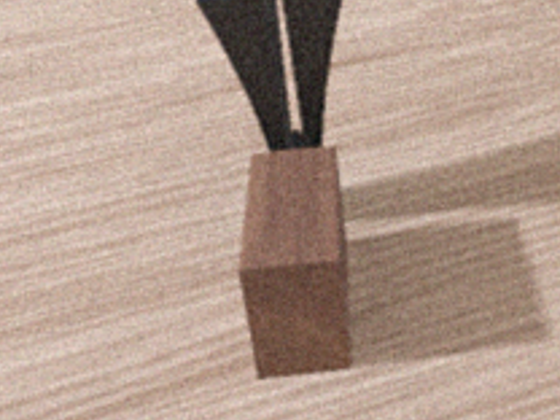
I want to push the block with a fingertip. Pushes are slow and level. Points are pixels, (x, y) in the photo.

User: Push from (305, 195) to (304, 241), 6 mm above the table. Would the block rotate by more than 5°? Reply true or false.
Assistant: false
